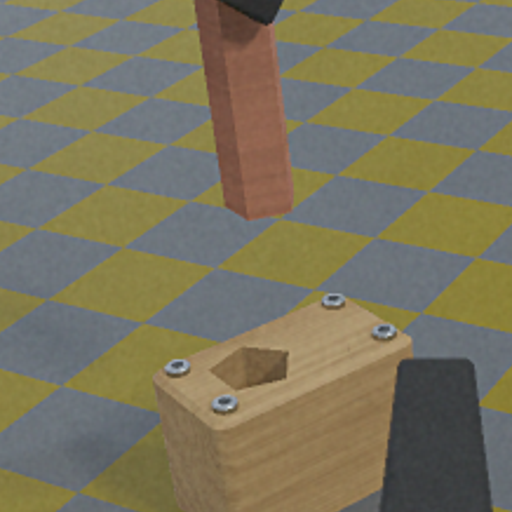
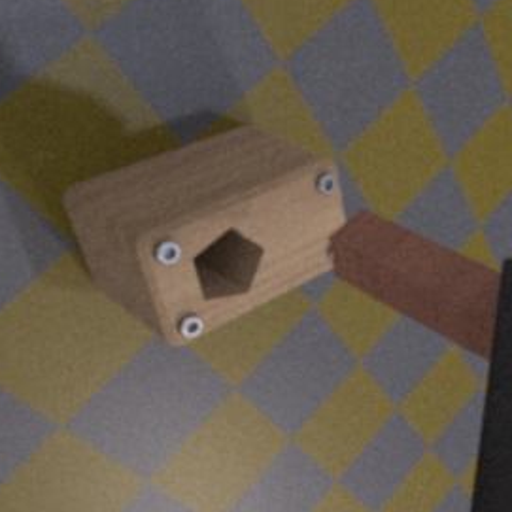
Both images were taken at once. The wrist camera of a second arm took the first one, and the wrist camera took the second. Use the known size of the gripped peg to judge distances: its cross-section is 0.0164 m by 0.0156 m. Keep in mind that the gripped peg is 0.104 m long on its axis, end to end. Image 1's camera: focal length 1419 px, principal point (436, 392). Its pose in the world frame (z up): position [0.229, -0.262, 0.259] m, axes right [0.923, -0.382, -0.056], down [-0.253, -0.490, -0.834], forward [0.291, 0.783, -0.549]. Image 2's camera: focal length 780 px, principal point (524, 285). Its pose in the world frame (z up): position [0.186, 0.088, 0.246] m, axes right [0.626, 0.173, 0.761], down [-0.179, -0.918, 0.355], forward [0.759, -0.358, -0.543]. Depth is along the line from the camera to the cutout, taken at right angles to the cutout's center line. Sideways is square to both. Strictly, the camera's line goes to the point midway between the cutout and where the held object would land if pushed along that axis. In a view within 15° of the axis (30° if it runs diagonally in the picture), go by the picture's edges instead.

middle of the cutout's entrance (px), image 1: (252, 367)
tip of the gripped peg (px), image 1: (262, 204)
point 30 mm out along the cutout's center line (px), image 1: (234, 251)
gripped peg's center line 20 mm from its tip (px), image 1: (251, 121)
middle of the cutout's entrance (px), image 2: (229, 265)
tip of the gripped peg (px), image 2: (356, 244)
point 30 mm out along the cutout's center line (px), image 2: (304, 311)
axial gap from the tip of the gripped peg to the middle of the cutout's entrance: 32.3 mm
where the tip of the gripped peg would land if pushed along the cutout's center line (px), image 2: (272, 202)
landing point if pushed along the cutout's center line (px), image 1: (279, 325)

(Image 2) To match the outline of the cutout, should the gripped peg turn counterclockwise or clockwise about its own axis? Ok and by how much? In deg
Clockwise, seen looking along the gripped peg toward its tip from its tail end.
1° counterclockwise

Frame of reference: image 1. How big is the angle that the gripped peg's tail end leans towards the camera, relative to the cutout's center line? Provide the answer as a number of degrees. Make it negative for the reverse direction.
0
